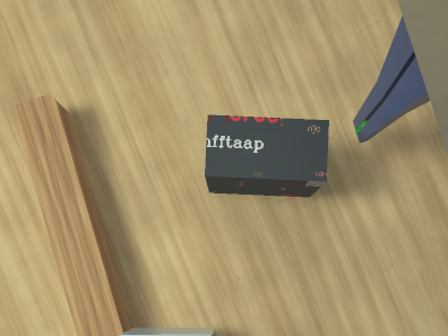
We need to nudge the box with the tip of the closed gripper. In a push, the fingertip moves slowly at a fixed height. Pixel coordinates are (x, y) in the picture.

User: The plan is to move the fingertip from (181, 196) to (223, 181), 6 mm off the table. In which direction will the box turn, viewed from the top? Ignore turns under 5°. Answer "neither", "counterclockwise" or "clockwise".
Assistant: neither

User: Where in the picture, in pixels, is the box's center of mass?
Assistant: (263, 160)
